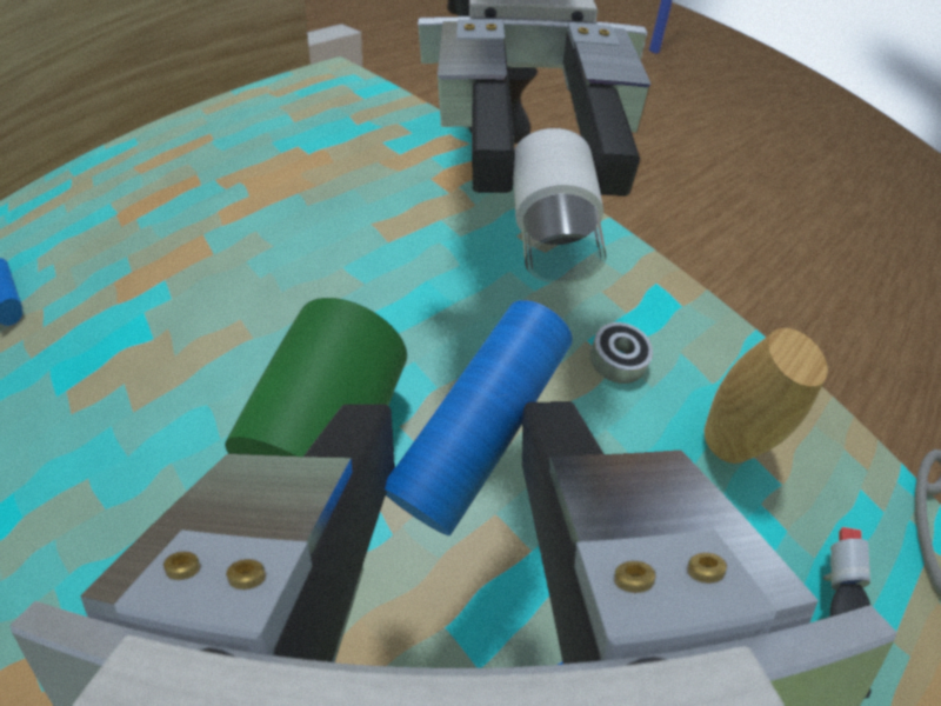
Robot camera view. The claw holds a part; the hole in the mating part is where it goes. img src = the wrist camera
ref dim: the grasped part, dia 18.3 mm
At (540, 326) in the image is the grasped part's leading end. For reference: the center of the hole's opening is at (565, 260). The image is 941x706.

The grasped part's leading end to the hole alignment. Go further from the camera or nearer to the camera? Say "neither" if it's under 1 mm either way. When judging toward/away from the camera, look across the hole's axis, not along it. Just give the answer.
nearer
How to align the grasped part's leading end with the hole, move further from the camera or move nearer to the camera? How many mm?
nearer, 6 mm
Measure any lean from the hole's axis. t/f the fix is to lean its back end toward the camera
false
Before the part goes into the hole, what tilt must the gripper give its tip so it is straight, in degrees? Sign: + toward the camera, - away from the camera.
+8°
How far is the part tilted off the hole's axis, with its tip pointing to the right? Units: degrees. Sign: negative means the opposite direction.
+31
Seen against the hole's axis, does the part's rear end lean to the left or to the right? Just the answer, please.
left
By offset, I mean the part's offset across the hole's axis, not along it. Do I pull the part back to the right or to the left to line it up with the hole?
right
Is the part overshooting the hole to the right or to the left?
left
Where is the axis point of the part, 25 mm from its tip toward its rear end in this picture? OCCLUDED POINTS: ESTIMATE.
(488, 404)
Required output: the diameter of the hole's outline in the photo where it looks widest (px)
72 px
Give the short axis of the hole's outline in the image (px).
44 px
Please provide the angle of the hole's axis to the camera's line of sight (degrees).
53°
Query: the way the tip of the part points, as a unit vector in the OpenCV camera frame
[0.53, -0.74, 0.41]
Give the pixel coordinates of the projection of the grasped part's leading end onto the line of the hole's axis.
(571, 311)
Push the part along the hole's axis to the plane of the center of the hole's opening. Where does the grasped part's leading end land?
(536, 276)
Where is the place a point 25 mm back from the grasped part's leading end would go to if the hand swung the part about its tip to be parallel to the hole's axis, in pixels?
(546, 420)
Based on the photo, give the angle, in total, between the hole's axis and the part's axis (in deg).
32°
